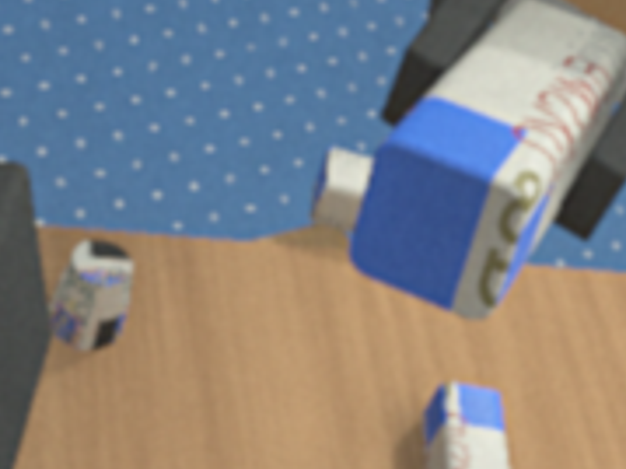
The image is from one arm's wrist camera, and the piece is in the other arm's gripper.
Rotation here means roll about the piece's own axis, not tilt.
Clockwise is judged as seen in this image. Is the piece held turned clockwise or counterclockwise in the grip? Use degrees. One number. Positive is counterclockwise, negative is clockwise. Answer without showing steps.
10
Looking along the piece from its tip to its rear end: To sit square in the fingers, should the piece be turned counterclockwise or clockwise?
Clockwise
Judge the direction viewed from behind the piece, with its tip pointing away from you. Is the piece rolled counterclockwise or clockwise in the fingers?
Clockwise
